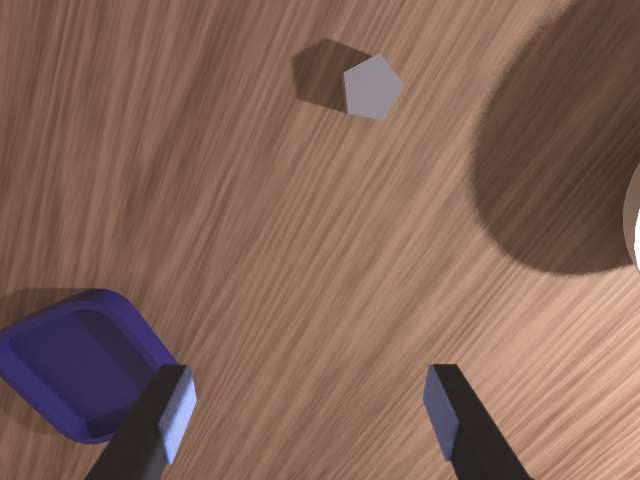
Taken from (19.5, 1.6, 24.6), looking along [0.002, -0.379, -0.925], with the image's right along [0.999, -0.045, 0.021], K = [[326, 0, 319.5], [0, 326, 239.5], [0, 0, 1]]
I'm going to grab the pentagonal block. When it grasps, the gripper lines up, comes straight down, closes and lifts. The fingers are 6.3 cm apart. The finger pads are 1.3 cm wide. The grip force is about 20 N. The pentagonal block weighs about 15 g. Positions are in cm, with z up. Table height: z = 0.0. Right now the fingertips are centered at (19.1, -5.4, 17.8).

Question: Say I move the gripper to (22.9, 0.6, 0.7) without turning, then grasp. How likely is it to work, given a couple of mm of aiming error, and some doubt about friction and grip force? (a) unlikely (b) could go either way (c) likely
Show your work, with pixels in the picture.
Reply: Open fingertips: (316, 118) and (407, 120)
Their height above the table: 0.7 cm
Way in: clear.
The fingers overlap it by 0.9 cm from their tips.
Width at the pads: 2.7 cm
Once gripped, the pads press on it about 20° from head-on.
Weight: about 15 g
Center of mass: (369, 90), 1.6 cm horizontally from the middle of where it's gripped
The pads can hold that.
Answer: c

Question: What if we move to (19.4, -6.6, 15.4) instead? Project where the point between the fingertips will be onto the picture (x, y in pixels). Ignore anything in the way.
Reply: (321, 354)

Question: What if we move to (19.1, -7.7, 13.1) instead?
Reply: (314, 337)

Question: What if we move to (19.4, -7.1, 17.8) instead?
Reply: (324, 425)

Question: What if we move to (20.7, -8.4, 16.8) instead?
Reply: (361, 422)

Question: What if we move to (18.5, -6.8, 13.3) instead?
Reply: (299, 322)

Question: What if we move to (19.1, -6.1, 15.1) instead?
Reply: (312, 337)

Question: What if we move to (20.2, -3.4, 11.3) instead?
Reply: (335, 229)

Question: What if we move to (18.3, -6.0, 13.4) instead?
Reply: (291, 309)
